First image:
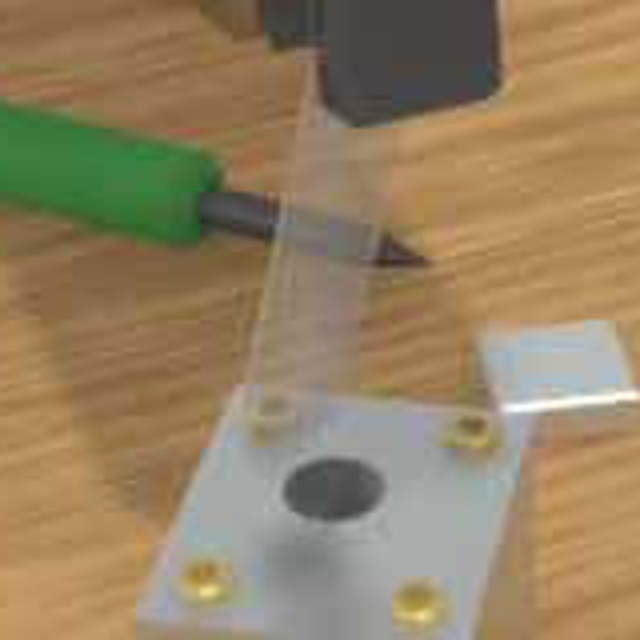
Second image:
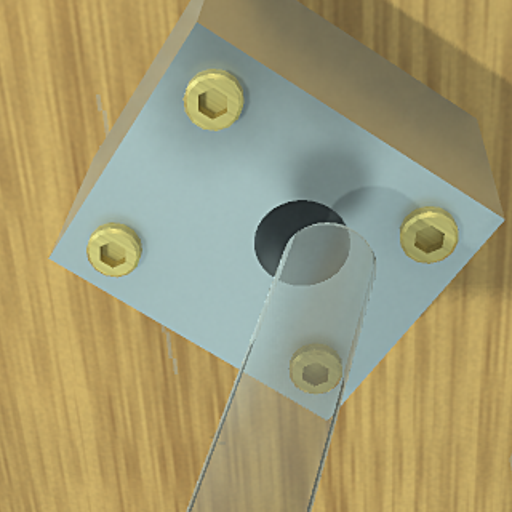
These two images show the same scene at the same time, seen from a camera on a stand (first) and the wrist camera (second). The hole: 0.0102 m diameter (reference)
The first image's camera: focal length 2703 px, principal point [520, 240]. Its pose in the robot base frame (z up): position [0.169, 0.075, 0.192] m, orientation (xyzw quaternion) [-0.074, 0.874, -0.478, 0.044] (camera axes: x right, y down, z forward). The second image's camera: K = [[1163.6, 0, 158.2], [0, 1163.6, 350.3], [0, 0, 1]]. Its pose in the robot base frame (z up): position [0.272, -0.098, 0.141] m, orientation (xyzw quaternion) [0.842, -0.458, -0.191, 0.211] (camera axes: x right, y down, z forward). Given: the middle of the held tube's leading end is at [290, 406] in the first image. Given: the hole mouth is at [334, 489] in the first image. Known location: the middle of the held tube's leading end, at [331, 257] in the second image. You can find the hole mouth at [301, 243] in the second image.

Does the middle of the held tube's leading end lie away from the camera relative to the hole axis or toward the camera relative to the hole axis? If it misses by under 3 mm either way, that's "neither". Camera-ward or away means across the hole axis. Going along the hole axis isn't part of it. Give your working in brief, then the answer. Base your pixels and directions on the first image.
The first image: tip at [290, 406], hole at [334, 489]
The second image: tip at [331, 257], hole at [301, 243]
Let g be the gap along the axis, d the offset away from the first image's camera, and s the offset to the right in the first image
s ≈ -3.8 mm
In the first image it looks 8.2 mm out along the axis: 0.79 g + 0.61 d + 0.01 s = 8.2
In the second image it looks 3.0 mm across the axis (right is positive): 0.96 d - 0.28 s = 3.0
Solving: g = 8.9 mm, d = 2.0 mm
Final answer: neither
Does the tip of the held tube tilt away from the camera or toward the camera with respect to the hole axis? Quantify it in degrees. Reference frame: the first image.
7° away
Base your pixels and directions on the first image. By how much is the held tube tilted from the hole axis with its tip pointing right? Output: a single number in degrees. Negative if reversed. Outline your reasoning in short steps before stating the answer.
Tip at [290, 406]
30 mm back along its center line: [342, 164]
If it were straight, that would be at [273, 139]
The difference has a component of 67.8 px right
At about 11.09 px/mm, that's 67.8 / 11.09 = 6.1 mm
Its tail end leans asin(6.1 / 30) = 12° that way, so its tip points left
Final answer: -12
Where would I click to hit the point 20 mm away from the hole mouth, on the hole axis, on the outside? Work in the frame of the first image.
[325, 320]
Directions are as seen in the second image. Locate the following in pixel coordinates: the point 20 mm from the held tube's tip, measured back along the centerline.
[287, 393]
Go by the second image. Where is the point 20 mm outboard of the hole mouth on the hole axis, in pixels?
[296, 342]
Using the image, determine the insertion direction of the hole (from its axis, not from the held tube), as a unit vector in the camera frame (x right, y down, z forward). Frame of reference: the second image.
[0.13, -0.53, 0.84]
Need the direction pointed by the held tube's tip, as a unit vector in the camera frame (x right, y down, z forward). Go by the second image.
[0.29, -0.64, 0.71]
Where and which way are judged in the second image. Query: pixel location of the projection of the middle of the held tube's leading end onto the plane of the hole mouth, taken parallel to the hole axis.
[331, 218]
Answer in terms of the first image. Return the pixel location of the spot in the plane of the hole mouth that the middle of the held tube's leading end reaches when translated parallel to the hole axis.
[294, 479]
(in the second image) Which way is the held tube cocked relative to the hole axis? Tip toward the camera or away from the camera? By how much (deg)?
9° toward
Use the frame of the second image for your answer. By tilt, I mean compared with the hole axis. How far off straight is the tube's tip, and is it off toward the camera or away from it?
9°, toward the camera
